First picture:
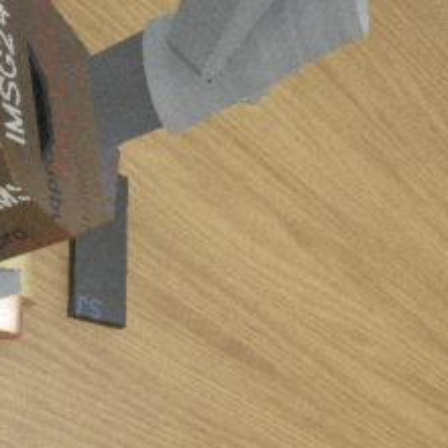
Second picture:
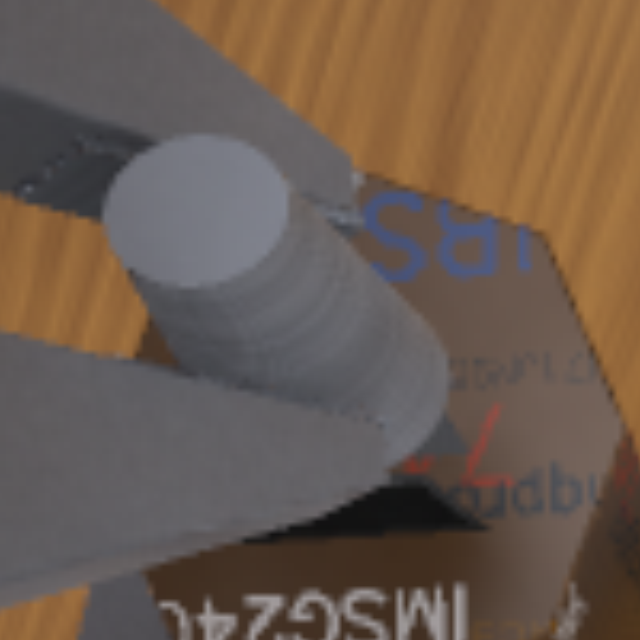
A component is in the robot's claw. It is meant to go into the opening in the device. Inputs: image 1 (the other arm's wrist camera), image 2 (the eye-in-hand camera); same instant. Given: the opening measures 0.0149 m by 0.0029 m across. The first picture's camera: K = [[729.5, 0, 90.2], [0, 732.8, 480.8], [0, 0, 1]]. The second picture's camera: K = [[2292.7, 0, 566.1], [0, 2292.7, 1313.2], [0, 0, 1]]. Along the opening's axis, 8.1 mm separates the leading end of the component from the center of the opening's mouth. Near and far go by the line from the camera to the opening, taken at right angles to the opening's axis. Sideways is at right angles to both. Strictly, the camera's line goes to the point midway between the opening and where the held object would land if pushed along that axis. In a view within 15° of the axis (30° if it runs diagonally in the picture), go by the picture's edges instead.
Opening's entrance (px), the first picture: (42, 106)
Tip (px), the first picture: (96, 108)
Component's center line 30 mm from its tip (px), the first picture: (309, 13)
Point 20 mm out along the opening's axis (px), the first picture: (164, 48)
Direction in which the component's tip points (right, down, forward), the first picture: [-0.82, 0.08, 0.56]
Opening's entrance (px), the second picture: (359, 507)
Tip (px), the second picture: (370, 444)
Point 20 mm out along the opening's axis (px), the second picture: (276, 408)
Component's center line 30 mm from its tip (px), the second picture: (230, 257)
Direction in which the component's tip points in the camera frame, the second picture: [0.15, -0.06, 0.99]
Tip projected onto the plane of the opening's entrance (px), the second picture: (399, 482)
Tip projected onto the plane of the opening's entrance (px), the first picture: (51, 128)
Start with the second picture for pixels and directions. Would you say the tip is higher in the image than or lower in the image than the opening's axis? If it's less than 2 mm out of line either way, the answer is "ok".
ok
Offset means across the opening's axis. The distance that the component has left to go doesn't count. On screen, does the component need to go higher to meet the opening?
No
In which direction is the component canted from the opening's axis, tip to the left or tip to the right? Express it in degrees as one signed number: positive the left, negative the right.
0
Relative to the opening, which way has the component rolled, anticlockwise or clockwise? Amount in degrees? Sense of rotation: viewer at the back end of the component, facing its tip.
0 deg
